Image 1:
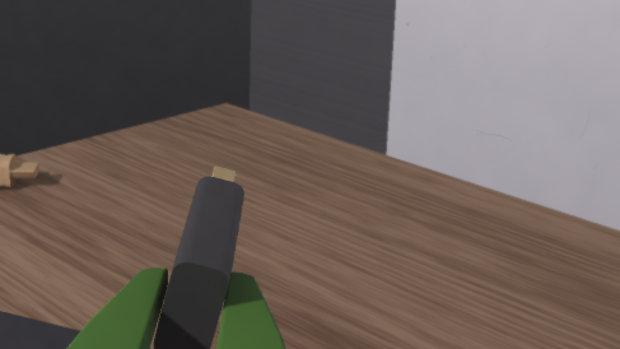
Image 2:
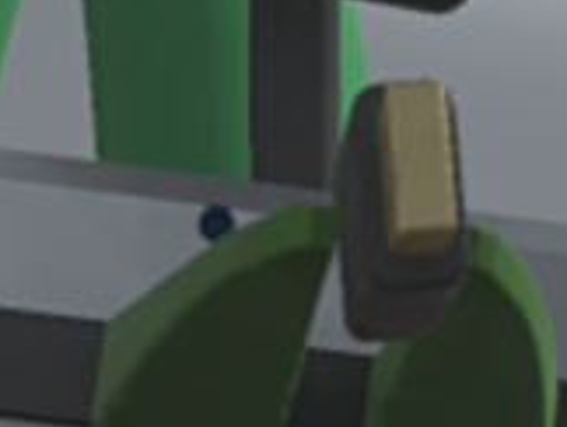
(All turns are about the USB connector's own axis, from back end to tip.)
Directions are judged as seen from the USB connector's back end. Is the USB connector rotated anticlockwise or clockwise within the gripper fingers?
Clockwise
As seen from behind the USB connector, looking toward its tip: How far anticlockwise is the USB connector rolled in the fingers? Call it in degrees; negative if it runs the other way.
-12
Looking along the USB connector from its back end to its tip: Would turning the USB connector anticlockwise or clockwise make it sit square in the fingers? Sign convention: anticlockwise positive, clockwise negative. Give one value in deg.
12
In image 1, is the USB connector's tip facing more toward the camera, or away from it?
Away
